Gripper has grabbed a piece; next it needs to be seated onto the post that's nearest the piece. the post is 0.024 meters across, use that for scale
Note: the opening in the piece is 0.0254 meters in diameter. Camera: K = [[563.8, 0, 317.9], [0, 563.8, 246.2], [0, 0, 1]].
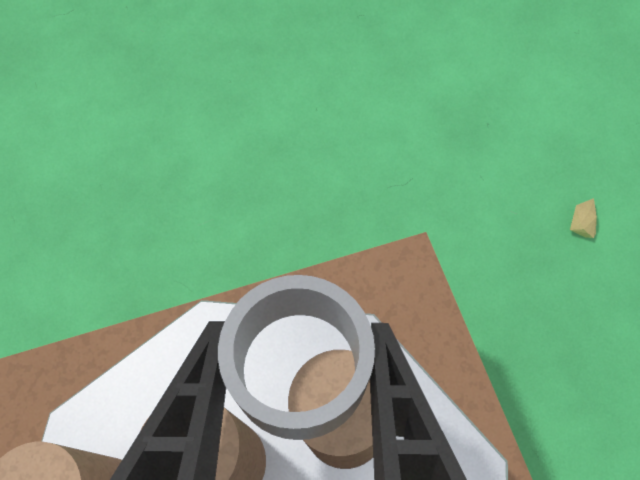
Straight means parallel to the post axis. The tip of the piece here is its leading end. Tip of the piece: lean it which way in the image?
Right
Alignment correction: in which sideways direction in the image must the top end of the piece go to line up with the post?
Left
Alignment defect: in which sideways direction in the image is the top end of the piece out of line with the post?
Right
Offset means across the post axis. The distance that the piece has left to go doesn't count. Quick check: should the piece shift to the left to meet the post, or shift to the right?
It should shift to the right.
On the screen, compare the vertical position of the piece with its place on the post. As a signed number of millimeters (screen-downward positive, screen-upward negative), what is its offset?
-6.6 mm
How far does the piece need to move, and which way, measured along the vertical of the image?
6.6 mm toward the bottom
